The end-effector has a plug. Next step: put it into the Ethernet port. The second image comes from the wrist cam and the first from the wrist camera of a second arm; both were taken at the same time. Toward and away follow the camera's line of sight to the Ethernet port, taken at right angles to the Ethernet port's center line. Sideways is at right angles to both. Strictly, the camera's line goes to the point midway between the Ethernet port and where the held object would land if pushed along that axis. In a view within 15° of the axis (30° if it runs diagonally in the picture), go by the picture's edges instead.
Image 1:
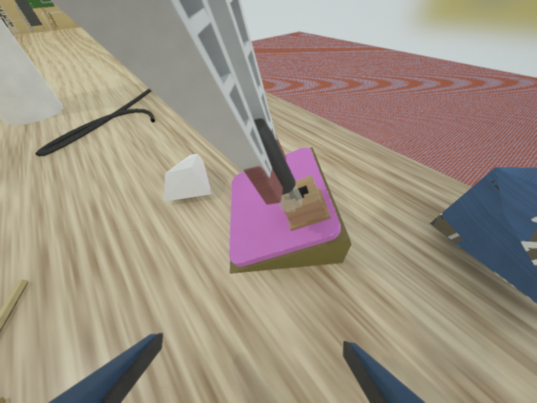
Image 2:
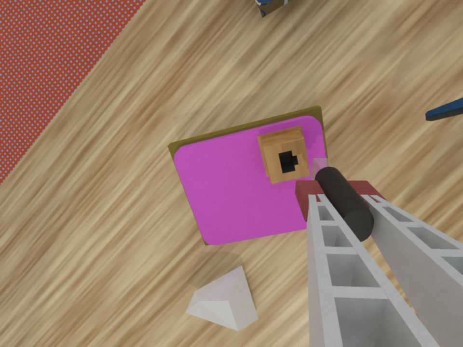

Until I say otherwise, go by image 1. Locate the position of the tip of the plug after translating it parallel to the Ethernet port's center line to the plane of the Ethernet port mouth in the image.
[296, 212]

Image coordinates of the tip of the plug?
[291, 204]

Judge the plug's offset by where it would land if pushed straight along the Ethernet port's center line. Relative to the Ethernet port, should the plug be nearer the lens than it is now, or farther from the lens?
Farther

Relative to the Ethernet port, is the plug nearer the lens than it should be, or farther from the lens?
Nearer

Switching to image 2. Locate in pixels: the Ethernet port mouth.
[286, 162]

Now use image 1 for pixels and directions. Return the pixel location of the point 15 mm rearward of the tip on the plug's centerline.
[282, 186]

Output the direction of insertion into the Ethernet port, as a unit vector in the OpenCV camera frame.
[0.40, 0.60, 0.69]

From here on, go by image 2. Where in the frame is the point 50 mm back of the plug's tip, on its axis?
[356, 226]

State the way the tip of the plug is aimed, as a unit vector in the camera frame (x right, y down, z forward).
[0.06, -0.40, 0.91]

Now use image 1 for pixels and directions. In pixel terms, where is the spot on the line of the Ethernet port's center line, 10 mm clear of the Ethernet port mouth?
[293, 181]

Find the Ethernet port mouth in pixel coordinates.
[298, 192]

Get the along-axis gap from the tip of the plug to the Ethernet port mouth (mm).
7.9 mm

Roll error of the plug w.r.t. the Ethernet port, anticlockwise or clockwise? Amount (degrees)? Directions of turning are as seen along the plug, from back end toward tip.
Clockwise, 14°

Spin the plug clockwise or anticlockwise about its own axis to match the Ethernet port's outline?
Anticlockwise

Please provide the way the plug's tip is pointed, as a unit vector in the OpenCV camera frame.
[0.40, 0.60, 0.69]

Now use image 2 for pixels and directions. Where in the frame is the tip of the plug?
[318, 168]

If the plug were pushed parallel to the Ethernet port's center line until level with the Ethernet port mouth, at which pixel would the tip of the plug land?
[315, 162]

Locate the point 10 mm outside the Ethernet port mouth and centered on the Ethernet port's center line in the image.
[289, 169]
